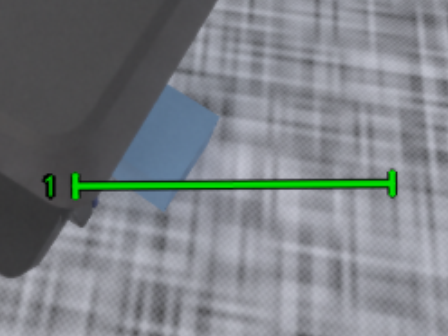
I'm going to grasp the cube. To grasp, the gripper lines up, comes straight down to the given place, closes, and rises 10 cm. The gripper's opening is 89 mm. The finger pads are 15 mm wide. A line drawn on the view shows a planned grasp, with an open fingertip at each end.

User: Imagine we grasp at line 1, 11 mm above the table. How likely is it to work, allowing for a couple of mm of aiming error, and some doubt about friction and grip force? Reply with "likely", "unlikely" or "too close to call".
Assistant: unlikely
